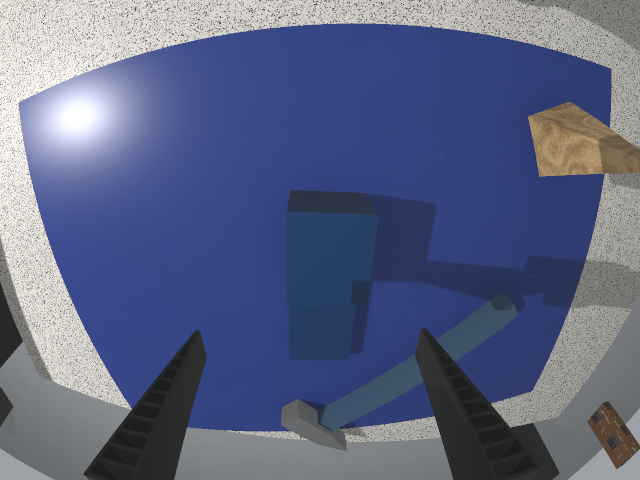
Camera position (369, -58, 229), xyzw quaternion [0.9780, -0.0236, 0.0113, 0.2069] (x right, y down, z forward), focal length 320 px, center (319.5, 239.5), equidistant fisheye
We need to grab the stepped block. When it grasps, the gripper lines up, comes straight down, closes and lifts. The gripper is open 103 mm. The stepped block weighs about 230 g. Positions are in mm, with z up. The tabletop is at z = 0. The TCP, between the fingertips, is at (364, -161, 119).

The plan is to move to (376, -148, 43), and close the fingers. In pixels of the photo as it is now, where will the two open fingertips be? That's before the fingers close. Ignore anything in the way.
(249, 249) and (404, 248)

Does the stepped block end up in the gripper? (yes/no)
yes

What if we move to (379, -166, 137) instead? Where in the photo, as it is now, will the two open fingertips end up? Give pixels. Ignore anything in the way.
(228, 380) and (456, 371)

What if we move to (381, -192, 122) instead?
(248, 390) and (440, 382)

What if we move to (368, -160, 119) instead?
(211, 343) and (426, 340)

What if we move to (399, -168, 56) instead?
(285, 285) and (438, 281)
